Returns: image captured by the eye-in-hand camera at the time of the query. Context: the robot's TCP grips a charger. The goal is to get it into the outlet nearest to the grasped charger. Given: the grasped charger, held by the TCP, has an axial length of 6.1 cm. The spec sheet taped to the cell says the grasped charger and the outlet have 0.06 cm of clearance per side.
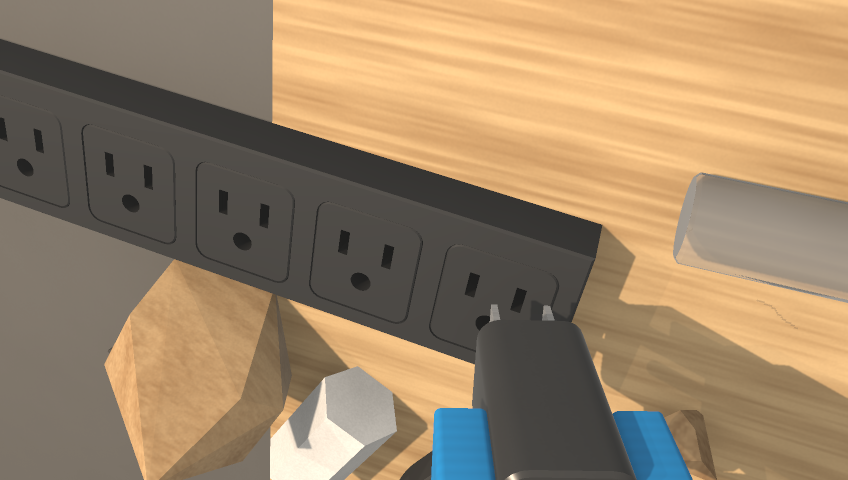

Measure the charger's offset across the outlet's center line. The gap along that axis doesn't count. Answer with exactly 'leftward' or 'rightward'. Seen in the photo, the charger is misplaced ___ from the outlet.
rightward
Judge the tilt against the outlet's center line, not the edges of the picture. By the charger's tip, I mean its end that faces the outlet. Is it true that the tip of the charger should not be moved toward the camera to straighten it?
No
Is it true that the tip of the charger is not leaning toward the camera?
Yes
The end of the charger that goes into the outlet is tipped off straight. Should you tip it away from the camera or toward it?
toward
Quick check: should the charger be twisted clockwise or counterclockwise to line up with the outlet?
clockwise
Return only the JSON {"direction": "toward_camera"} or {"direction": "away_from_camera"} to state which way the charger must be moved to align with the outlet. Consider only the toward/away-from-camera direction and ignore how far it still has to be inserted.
{"direction": "away_from_camera"}
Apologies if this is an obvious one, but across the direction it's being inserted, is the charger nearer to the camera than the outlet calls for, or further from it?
nearer
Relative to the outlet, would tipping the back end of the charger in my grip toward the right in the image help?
No
